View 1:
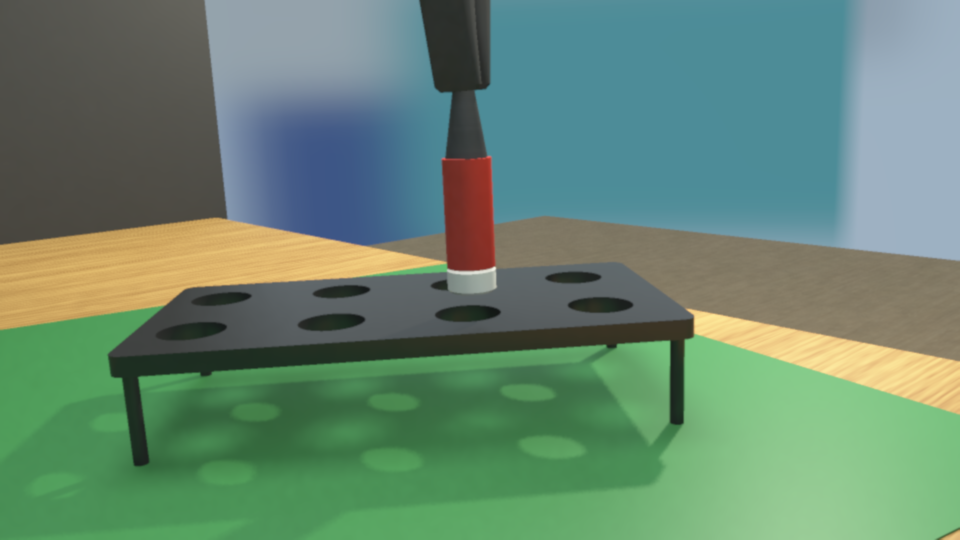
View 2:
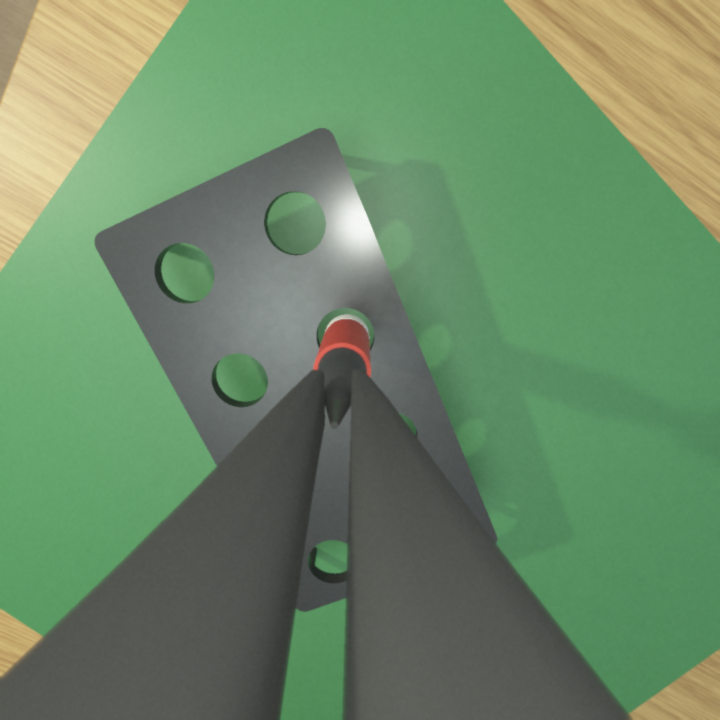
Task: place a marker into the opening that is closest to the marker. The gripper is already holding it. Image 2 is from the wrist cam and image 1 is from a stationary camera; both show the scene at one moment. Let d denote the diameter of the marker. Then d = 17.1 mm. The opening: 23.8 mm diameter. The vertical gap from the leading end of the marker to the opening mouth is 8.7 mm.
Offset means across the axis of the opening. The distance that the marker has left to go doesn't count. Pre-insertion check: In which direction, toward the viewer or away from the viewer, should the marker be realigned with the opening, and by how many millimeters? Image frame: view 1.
Away from the viewer, 2 mm
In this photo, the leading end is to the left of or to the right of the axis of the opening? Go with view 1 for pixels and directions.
right
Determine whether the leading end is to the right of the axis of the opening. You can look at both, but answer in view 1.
yes
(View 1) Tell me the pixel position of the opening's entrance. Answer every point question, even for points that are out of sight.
(467, 313)
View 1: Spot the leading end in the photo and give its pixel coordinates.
(472, 290)
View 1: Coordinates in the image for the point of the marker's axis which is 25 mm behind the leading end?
(469, 220)
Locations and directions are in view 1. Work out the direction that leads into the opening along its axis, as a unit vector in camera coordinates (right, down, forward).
[0.04, 0.98, 0.20]
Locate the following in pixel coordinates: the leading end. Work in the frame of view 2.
(347, 335)
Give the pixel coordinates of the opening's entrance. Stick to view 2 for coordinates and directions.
(345, 336)
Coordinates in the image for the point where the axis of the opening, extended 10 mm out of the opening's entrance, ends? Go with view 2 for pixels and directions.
(344, 342)
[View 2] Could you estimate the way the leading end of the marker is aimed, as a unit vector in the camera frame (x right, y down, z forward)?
[0.01, -0.27, 0.96]
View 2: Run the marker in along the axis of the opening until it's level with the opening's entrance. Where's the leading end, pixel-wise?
(347, 331)
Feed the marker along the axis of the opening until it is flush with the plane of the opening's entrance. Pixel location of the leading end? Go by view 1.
(473, 314)
